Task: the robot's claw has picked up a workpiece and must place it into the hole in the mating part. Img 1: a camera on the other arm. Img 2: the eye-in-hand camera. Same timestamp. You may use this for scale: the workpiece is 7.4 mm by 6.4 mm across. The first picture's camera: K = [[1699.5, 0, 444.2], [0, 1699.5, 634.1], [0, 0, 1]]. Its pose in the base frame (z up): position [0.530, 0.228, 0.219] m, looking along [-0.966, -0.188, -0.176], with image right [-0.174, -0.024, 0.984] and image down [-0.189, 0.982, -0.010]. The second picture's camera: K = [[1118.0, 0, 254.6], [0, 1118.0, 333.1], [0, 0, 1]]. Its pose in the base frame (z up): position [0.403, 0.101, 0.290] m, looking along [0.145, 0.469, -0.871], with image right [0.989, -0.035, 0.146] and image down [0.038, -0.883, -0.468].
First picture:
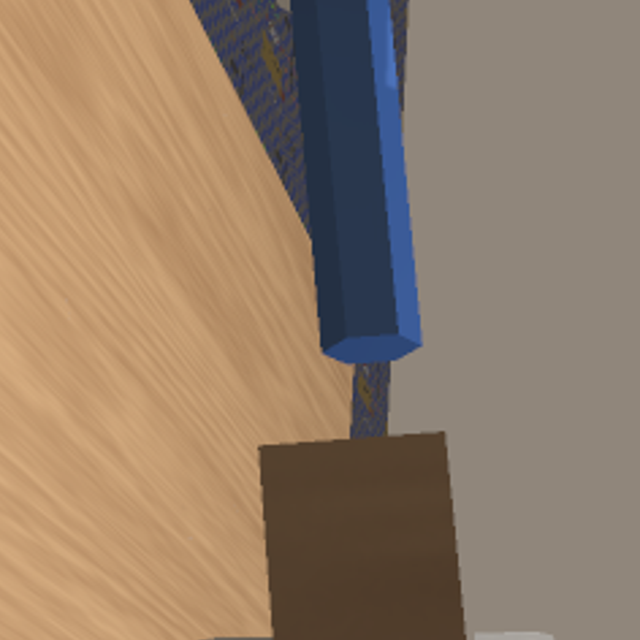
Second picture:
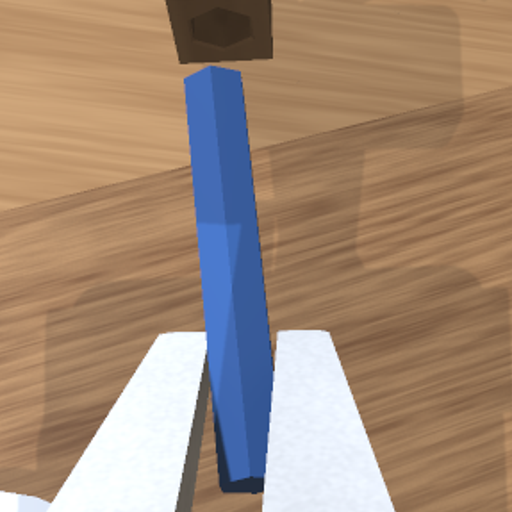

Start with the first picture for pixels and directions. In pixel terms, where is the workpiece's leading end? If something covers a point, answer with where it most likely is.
(372, 349)
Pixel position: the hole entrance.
(352, 464)
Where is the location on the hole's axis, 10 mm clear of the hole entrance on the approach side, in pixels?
(341, 332)
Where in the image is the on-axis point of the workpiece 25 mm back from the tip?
(341, 24)
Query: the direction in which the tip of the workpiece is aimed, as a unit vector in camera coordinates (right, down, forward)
[0.09, 0.99, -0.13]
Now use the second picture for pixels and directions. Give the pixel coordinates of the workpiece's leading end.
(213, 84)
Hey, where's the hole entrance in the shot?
(221, 30)
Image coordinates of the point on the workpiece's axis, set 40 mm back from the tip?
(247, 423)
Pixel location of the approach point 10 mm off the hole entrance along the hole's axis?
(221, 103)
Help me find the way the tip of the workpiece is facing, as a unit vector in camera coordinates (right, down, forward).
[-0.10, -0.93, 0.36]
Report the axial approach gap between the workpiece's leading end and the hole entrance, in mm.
8.8 mm
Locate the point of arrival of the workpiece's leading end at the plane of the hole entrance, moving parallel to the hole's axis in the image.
(213, 19)
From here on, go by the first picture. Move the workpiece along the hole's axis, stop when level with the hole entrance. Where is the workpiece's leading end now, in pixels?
(382, 465)
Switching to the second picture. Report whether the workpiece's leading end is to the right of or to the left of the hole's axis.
Left
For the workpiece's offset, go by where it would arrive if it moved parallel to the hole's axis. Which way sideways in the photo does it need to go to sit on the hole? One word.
right
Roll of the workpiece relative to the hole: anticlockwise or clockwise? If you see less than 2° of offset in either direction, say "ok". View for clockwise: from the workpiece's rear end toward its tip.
ok
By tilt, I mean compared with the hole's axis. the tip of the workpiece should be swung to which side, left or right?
right
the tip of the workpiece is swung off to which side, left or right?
left
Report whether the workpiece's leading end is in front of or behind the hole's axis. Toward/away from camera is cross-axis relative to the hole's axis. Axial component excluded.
In front
